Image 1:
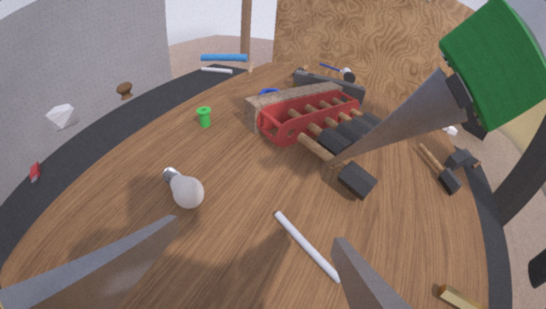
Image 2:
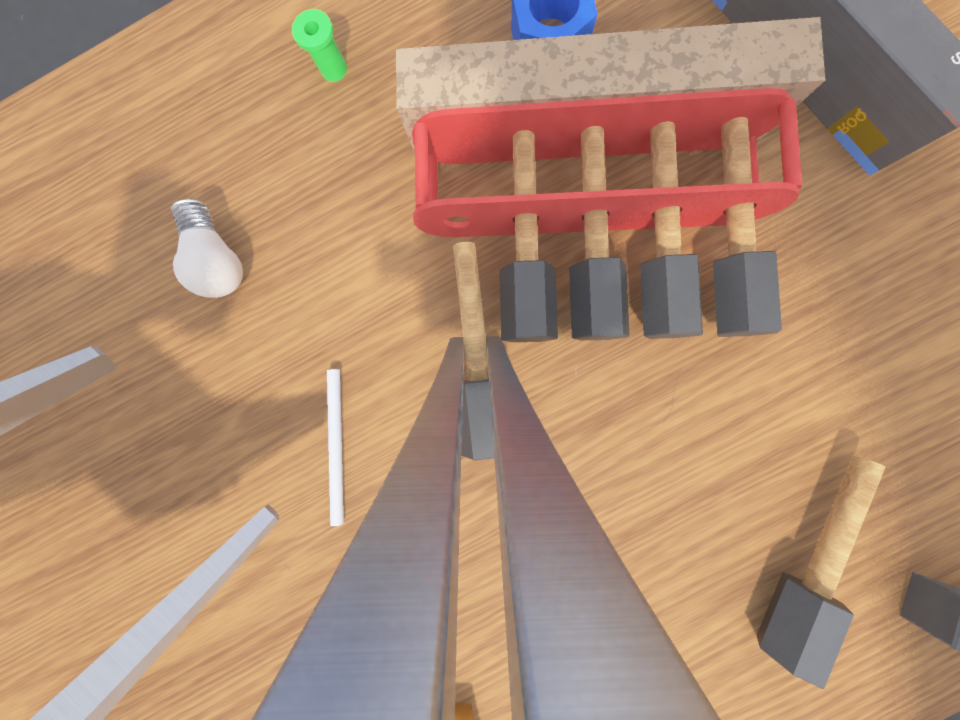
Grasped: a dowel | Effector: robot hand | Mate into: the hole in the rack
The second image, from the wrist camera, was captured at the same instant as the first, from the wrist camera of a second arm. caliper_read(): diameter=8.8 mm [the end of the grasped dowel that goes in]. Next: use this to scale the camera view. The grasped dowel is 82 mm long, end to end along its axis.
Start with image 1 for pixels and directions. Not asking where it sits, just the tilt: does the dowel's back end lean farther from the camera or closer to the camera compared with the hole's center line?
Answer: farther
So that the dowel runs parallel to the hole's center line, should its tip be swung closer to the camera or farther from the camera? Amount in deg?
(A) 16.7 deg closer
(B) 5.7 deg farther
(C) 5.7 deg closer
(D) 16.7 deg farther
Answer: B
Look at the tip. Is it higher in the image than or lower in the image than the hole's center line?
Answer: higher
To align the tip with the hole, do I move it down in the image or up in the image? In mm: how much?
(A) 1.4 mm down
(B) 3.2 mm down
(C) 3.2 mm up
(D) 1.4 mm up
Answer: B
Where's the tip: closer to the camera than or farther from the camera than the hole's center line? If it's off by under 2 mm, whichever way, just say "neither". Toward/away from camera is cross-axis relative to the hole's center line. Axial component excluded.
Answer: neither
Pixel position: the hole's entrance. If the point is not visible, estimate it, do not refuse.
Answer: [291, 133]
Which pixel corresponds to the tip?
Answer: [300, 136]
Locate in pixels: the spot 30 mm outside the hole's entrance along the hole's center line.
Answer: [312, 150]
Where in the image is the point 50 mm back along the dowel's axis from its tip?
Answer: [341, 167]
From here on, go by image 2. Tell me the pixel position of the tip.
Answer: [464, 245]
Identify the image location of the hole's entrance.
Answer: [457, 222]
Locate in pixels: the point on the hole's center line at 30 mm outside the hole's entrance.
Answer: [459, 295]
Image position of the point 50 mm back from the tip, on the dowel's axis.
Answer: [478, 370]
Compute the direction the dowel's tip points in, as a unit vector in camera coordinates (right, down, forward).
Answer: [-0.11, -0.99, 0.01]
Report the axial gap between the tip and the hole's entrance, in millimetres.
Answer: 10.4 mm
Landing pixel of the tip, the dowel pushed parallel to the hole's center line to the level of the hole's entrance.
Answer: [463, 219]
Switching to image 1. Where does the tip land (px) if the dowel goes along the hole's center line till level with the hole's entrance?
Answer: [293, 130]
